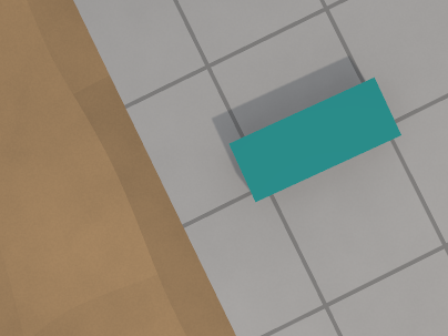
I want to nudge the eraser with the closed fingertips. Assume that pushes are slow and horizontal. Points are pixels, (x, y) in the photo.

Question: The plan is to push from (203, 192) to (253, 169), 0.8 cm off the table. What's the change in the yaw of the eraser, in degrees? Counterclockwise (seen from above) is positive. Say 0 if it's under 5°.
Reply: 0
